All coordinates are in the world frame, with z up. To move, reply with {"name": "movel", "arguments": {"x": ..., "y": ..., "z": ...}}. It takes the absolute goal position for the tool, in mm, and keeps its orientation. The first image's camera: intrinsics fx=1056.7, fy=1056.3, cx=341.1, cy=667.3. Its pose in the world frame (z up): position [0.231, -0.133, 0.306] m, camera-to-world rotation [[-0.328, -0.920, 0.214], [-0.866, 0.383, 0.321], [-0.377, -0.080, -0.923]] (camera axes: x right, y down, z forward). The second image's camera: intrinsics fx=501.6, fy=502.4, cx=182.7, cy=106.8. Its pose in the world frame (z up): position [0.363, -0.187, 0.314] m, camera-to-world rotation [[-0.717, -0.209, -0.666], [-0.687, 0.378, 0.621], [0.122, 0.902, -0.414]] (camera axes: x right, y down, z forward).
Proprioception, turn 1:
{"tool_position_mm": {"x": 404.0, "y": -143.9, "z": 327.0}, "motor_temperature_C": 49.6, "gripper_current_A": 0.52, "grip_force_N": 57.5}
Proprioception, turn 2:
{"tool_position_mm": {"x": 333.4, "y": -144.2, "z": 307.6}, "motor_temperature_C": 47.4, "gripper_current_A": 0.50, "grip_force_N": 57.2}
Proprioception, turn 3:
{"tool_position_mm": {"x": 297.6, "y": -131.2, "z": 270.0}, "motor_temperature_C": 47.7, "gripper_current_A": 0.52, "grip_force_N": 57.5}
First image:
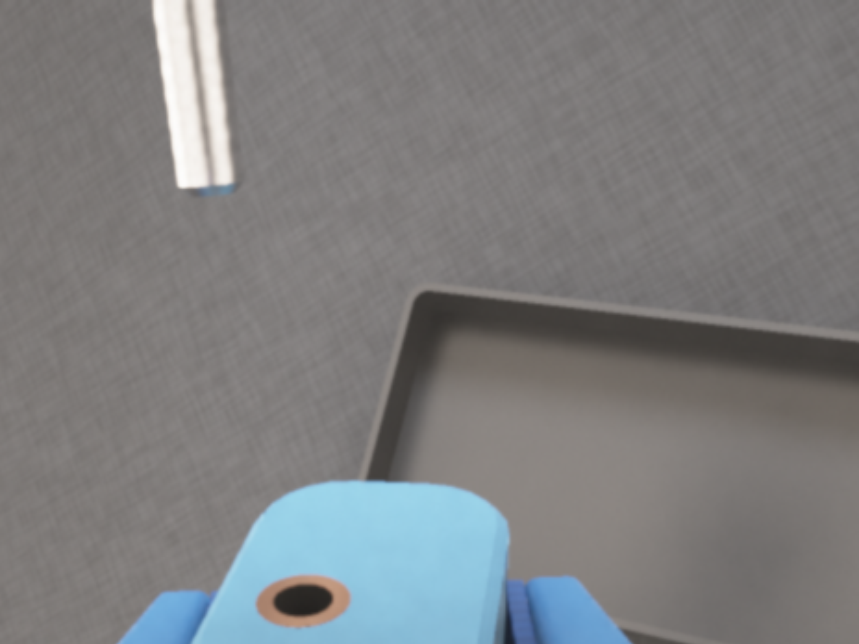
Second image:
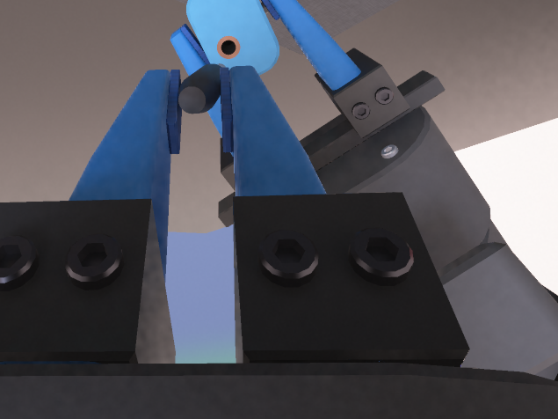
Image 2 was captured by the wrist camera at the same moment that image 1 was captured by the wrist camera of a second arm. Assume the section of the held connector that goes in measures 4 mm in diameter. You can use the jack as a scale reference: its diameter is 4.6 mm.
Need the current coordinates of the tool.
{"x": 297.6, "y": -131.2, "z": 270.0}
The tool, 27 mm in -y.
{"name": "movel", "arguments": {"x": 297.6, "y": -158.2, "z": 270.0}}
